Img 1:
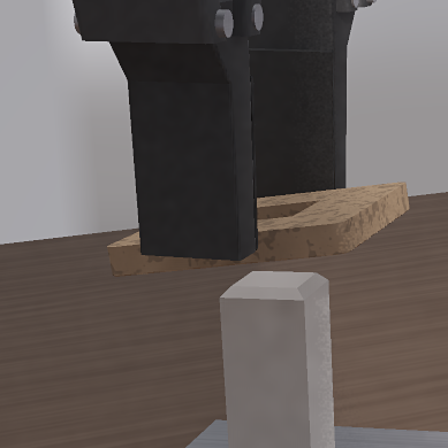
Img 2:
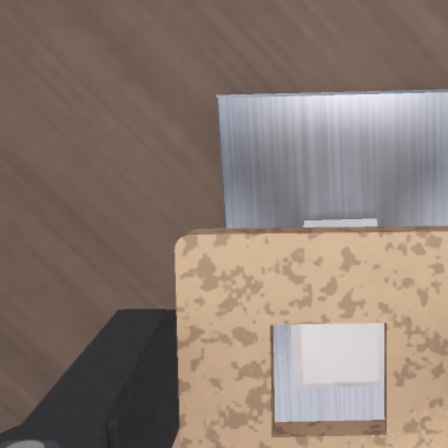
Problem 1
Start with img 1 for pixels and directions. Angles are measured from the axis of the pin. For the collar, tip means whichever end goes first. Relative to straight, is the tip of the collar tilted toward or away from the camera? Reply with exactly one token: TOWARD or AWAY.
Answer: TOWARD
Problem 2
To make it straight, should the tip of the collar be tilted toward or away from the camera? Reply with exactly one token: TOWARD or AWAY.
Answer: AWAY
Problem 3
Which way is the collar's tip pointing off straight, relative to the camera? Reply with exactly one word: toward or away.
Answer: toward
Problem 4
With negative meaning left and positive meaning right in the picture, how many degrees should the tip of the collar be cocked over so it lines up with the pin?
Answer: -7°
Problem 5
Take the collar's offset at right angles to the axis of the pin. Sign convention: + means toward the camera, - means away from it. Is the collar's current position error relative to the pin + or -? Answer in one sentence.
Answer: The error is +.
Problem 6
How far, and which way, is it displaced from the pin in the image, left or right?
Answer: 0.9 mm left
